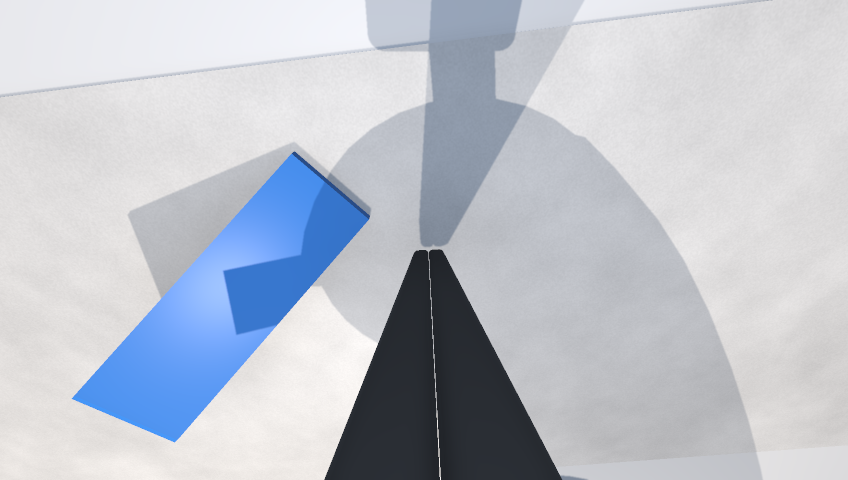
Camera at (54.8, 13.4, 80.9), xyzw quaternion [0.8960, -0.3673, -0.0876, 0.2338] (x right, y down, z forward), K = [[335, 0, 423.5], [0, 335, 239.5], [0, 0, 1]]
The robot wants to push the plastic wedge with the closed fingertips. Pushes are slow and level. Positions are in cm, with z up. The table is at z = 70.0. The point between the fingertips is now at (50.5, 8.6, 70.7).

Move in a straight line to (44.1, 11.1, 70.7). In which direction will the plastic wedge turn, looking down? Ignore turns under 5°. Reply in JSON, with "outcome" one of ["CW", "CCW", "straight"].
{"outcome": "straight"}

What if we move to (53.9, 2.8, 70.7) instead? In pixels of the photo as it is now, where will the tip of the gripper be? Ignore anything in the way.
(595, 297)

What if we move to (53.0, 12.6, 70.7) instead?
(395, 128)

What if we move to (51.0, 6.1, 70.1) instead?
(480, 283)

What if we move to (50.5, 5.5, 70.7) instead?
(483, 307)

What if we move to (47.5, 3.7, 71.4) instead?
(457, 382)
